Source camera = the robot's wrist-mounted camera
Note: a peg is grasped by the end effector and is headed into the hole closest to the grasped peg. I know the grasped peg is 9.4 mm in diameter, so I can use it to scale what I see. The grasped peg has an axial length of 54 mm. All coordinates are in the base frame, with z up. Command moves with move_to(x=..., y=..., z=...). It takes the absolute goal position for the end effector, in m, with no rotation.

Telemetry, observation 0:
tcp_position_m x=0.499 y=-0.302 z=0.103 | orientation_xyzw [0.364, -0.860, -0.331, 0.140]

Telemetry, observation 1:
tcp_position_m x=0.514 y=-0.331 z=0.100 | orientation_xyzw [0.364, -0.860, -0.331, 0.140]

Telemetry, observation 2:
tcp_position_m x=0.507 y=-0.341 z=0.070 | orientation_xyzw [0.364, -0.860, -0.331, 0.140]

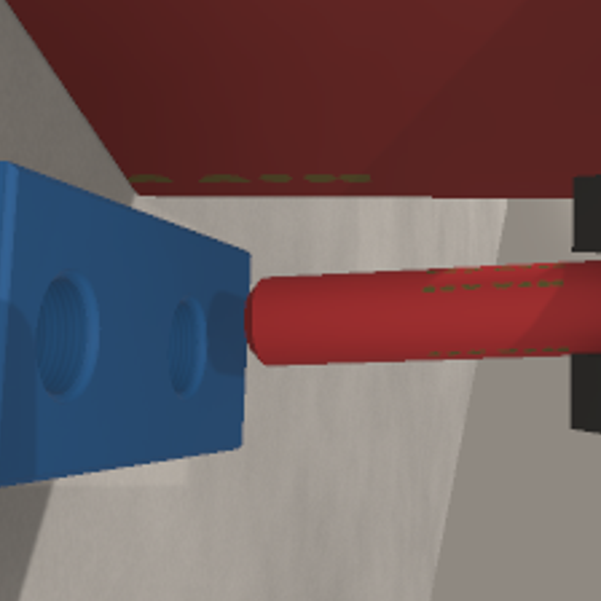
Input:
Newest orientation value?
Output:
[0.364, -0.860, -0.331, 0.140]

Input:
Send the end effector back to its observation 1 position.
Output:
move_to(x=0.514, y=-0.331, z=0.100)

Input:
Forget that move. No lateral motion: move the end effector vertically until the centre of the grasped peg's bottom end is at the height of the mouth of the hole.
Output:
move_to(x=0.507, y=-0.341, z=0.063)

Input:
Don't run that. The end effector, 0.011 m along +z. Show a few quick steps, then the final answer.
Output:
Now at x=0.507 y=-0.341 z=0.070
Move by x=0.000 y=0.000 z=0.011
x: 0.507 + 0.000 = 0.507
y: -0.341 + 0.000 = -0.341
z: 0.070 + 0.011 = 0.081
Final answer: move_to(x=0.507, y=-0.341, z=0.081)
